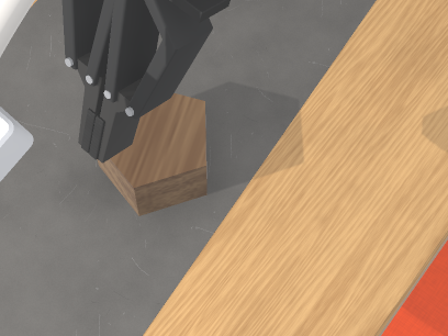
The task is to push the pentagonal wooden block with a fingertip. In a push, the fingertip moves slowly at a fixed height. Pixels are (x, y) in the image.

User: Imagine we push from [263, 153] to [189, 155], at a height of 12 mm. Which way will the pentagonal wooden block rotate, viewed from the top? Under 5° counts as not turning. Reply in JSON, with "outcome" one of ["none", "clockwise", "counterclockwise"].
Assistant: {"outcome": "none"}
